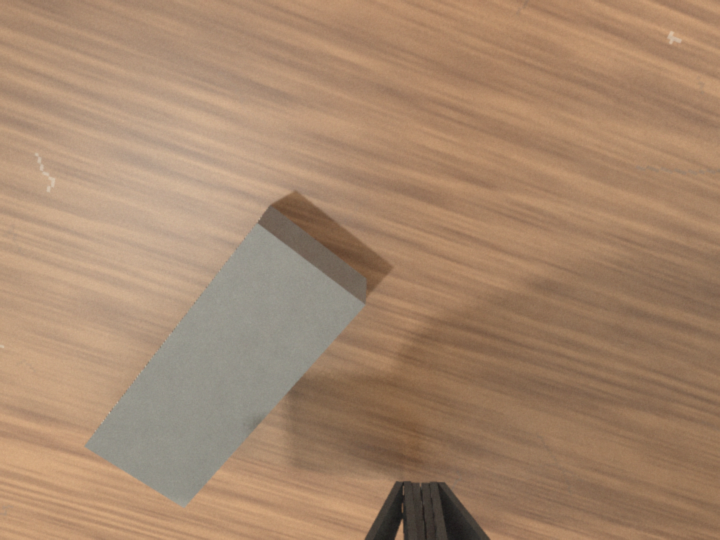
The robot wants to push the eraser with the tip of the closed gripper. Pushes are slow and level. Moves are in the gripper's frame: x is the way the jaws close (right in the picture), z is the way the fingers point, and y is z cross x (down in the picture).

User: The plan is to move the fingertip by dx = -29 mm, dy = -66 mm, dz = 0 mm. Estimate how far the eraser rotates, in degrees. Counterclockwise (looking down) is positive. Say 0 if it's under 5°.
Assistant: 39
